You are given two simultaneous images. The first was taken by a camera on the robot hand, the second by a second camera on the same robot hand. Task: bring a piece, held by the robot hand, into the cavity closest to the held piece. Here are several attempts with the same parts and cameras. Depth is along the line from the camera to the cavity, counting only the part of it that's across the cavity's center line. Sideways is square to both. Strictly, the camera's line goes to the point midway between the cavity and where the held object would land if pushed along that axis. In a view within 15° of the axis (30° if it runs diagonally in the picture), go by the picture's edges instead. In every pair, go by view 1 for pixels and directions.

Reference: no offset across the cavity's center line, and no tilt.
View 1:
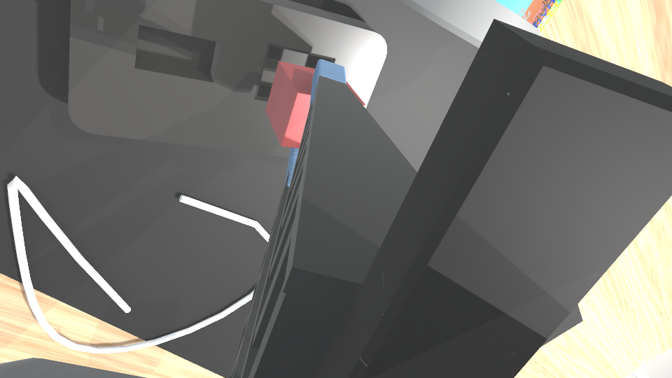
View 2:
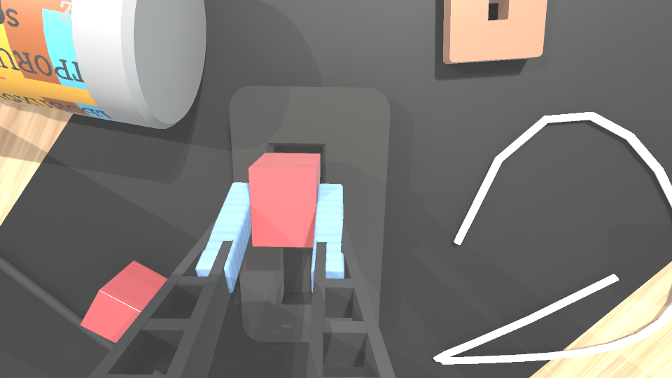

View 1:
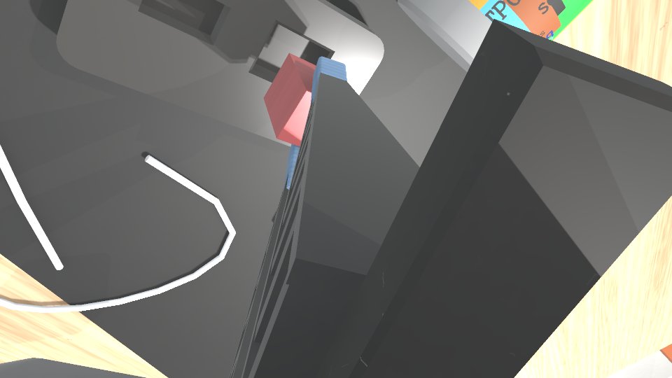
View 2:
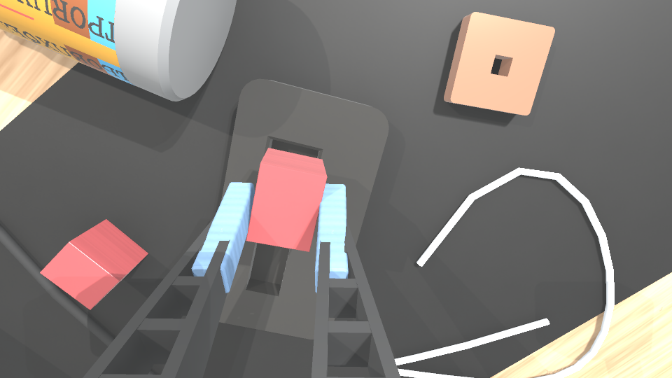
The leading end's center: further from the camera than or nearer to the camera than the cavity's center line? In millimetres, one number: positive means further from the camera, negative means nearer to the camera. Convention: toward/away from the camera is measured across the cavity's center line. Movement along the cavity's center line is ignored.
1.8

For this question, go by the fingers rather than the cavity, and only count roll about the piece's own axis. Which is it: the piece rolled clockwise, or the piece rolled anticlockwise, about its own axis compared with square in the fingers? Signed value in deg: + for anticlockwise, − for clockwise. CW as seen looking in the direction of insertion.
-12.4

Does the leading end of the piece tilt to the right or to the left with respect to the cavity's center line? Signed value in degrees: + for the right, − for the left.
2.6

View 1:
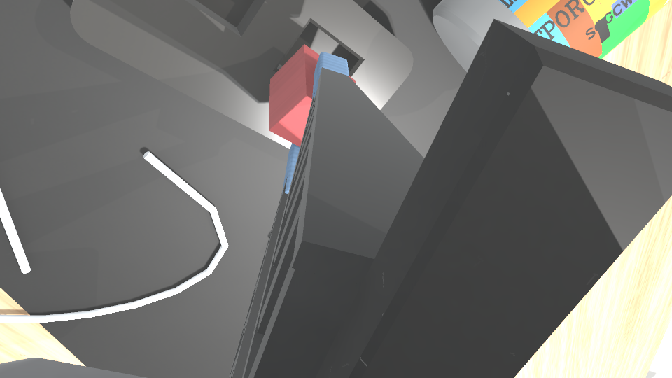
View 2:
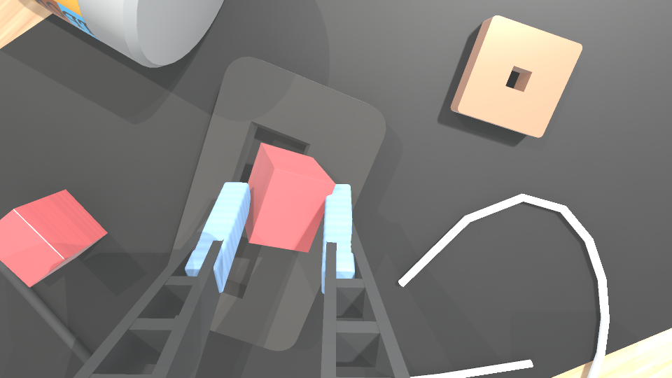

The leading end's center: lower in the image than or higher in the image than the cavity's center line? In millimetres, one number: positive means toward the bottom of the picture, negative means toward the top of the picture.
2.3

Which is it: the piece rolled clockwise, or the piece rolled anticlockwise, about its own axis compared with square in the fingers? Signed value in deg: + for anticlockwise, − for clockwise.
-21.5

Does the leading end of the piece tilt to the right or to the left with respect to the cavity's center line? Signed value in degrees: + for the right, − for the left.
13.9

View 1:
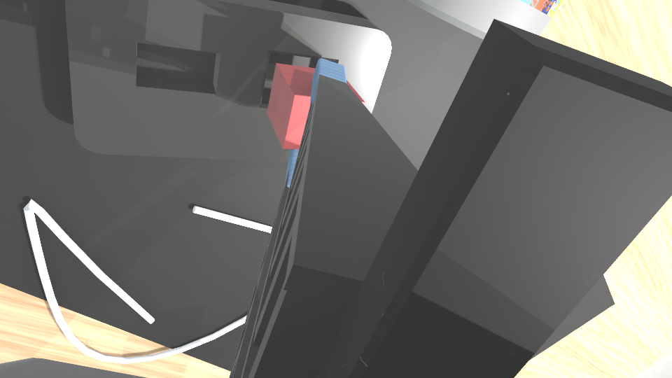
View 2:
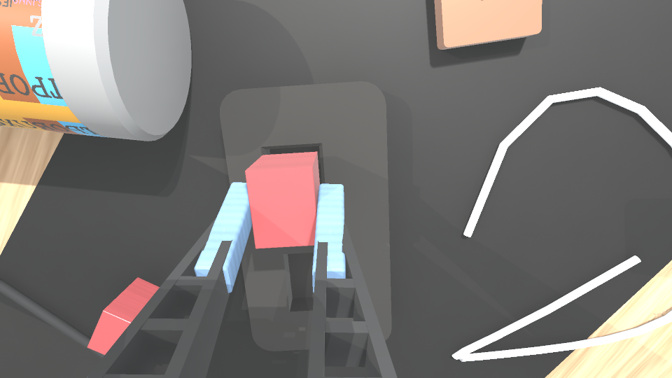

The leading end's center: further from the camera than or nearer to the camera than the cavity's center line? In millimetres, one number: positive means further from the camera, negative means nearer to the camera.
0.1

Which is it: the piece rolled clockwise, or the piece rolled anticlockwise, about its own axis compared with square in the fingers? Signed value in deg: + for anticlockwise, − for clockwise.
4.6

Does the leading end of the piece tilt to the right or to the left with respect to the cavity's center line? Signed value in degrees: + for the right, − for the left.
-0.1
